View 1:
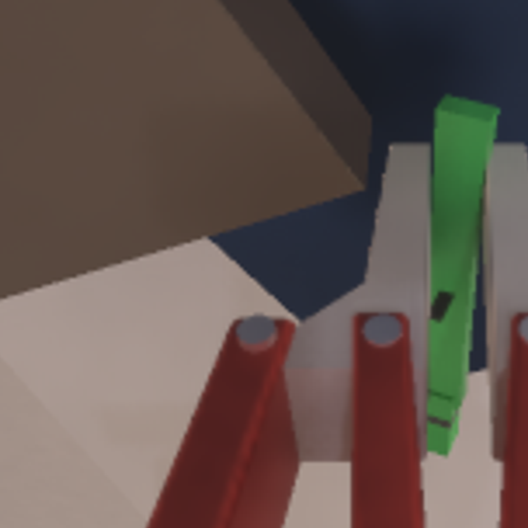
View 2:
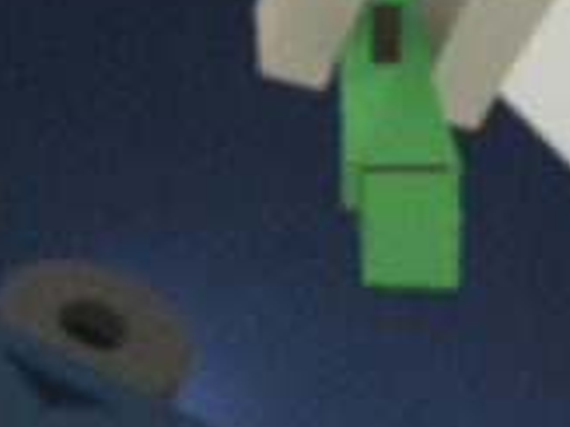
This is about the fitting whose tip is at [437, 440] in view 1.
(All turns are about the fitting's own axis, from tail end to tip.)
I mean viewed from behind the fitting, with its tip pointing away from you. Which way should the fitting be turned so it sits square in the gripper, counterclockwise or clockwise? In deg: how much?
19.3 deg counterclockwise
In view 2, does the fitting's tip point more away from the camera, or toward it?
toward
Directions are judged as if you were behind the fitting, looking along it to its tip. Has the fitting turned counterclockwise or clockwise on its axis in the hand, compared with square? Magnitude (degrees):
19.3 deg clockwise
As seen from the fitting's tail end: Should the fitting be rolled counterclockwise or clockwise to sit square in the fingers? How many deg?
19.3 deg counterclockwise
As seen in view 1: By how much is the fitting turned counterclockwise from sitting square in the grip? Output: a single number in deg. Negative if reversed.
-19.3
